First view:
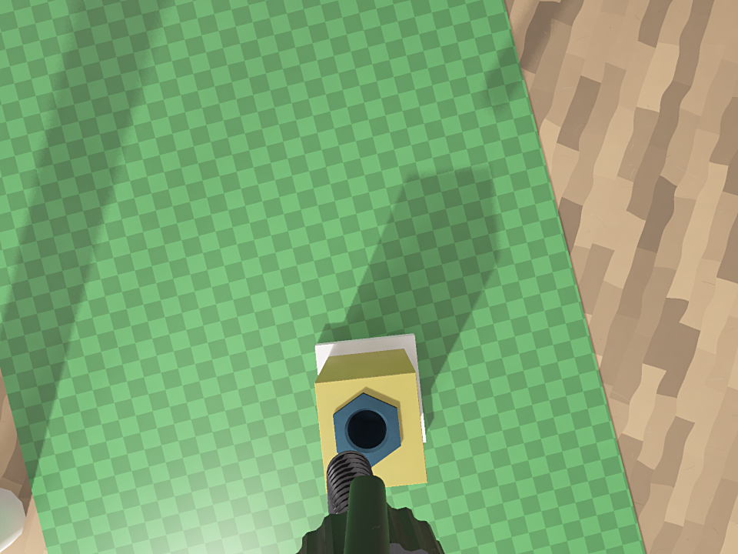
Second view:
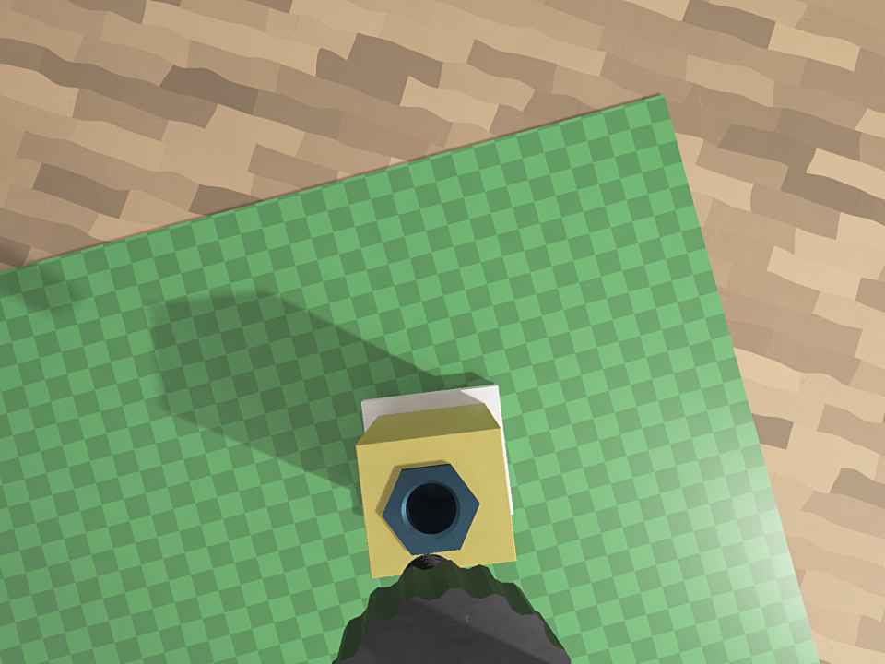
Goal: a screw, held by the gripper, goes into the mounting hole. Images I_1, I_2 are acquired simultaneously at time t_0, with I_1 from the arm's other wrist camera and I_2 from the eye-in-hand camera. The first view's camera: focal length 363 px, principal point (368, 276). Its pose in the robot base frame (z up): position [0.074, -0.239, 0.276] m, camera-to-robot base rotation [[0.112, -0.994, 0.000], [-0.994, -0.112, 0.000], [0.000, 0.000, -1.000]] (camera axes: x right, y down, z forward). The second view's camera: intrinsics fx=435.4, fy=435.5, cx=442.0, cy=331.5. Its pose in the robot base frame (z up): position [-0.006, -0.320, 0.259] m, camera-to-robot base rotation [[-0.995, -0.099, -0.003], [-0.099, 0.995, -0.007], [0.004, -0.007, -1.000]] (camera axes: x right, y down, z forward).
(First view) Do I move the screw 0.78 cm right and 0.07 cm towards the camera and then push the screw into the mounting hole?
Not yet. Swing the screw's rear end 9 degrees left and 5 degrees towards the camera, pivoting on its leading end. Then make that move, and push it straight in.
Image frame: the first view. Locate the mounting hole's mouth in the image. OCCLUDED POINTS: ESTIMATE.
(367, 430)
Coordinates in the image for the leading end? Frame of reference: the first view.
(348, 470)
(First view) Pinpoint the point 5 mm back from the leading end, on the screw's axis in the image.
(349, 477)
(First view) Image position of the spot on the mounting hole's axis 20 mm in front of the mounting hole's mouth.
(366, 447)
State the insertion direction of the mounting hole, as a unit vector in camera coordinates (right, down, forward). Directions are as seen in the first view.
[0.00, 0.00, 1.00]
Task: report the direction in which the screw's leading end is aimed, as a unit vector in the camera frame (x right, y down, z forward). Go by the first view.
[-0.16, -0.10, 0.98]
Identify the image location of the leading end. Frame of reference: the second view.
(429, 585)
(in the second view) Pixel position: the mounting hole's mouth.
(431, 510)
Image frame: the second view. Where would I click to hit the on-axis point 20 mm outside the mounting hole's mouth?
(429, 532)
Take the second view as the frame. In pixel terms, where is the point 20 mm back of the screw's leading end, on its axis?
(434, 614)
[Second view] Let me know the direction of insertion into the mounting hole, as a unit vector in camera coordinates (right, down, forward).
[0.00, 0.01, 1.00]
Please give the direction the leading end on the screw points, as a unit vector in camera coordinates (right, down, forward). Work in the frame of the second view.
[-0.10, 0.17, 0.98]
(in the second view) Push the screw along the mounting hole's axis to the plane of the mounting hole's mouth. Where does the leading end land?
(431, 529)
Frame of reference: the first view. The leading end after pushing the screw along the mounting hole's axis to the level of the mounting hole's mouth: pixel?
(352, 431)
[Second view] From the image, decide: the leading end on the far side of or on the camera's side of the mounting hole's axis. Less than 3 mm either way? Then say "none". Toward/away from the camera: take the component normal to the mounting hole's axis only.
Far side
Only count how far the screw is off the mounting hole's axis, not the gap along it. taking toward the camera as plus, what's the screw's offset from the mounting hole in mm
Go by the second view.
-7.8 mm
